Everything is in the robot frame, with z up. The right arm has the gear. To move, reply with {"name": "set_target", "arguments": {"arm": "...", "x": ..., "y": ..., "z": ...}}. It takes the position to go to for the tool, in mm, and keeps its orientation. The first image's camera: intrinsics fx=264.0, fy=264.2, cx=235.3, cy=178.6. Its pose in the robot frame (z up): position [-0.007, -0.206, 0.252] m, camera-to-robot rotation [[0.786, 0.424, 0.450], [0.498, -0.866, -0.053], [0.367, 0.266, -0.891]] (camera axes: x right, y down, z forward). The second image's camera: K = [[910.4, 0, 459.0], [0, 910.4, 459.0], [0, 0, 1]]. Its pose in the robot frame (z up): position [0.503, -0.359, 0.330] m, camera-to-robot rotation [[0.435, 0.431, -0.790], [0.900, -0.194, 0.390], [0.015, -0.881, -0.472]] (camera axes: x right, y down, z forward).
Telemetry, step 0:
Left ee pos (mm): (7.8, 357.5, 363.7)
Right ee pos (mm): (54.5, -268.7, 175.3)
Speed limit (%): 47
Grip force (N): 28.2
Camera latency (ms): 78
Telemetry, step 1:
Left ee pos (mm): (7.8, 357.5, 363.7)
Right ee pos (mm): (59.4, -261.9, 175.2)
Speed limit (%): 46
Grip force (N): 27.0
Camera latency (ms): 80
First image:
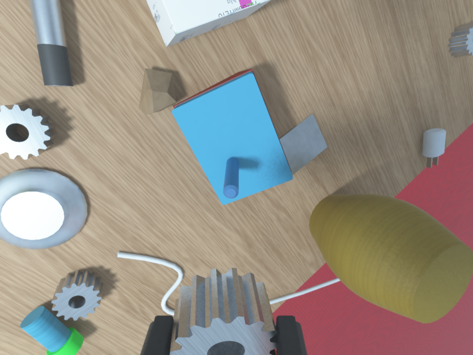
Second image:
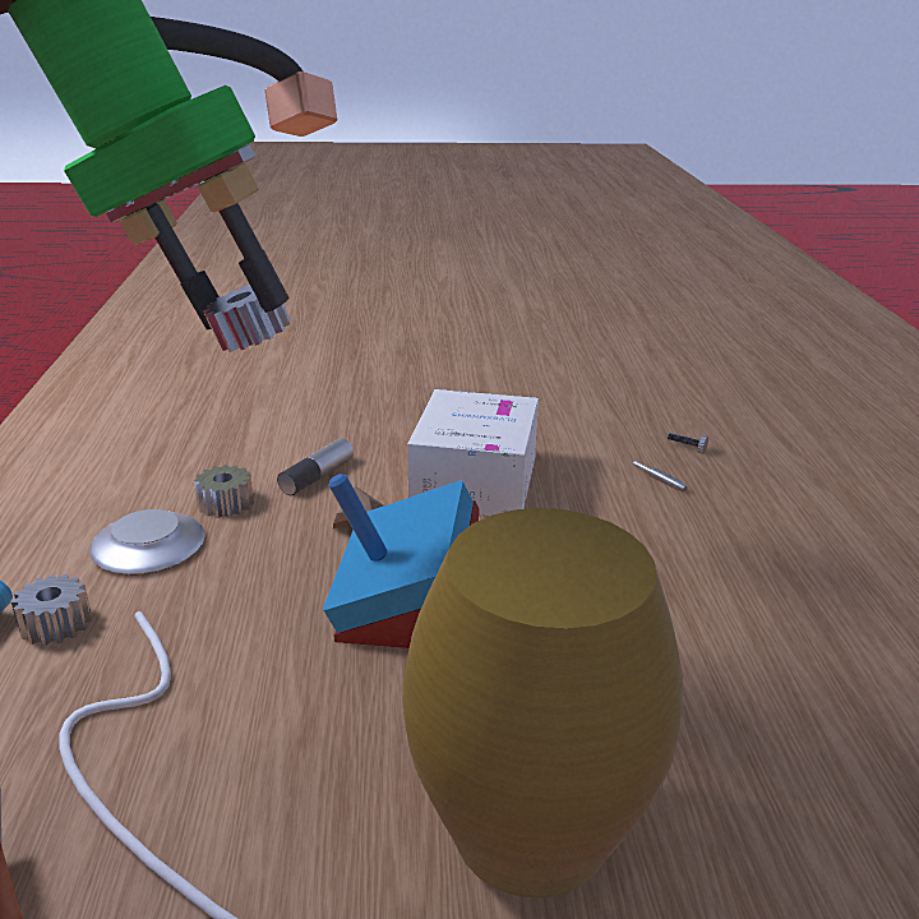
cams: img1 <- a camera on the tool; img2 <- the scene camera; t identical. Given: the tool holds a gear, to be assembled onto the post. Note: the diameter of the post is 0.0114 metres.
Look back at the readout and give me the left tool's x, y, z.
(7.8, 357.5, 363.7)
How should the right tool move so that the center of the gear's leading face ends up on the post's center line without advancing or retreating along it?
{"name": "set_target", "arguments": {"arm": "right", "x": 59.9, "y": -261.7, "z": 175.4}}
